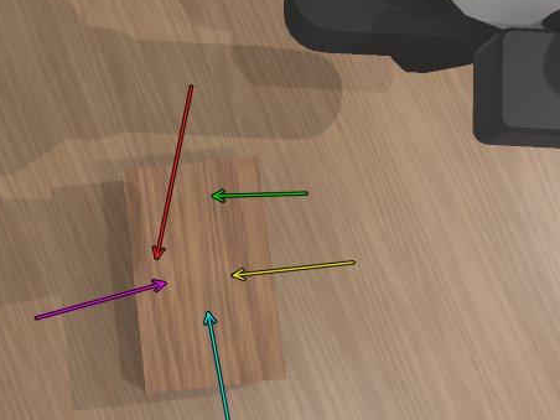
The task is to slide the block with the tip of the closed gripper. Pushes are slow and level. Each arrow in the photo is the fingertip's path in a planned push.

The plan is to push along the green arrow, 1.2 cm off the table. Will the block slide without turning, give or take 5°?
No
